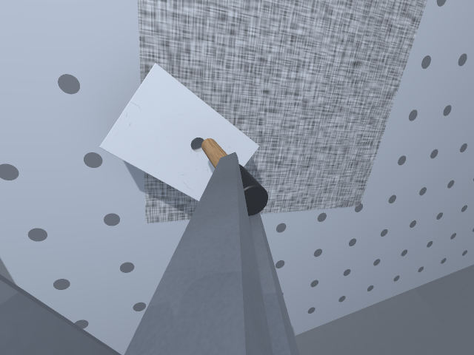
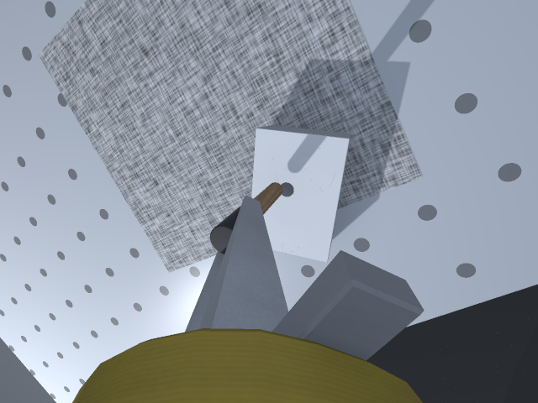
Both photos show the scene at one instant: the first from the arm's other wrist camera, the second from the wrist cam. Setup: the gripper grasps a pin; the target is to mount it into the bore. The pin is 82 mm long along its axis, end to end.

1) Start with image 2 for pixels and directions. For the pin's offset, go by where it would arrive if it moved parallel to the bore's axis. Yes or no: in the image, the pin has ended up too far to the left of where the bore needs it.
Yes
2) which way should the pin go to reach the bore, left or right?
right
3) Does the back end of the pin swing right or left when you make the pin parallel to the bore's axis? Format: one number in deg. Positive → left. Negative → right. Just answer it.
+1
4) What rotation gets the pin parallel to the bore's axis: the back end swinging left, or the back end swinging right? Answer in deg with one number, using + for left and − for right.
+1
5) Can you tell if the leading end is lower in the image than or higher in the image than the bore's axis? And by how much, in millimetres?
higher, 3.0 mm
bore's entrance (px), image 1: [198, 144]
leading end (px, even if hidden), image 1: [208, 145]
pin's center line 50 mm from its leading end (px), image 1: [229, 171]
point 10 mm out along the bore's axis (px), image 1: [201, 148]
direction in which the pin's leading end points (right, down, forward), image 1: [-0.31, -0.38, 0.87]
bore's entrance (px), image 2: [286, 189]
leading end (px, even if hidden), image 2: [275, 189]
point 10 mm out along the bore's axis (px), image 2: [283, 193]
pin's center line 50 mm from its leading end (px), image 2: [250, 214]
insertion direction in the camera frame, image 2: [0.30, -0.30, 0.91]
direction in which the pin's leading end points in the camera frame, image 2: [0.29, -0.30, 0.91]
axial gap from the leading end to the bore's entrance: 12.0 mm
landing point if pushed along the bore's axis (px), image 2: [280, 185]
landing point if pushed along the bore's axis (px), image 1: [205, 141]
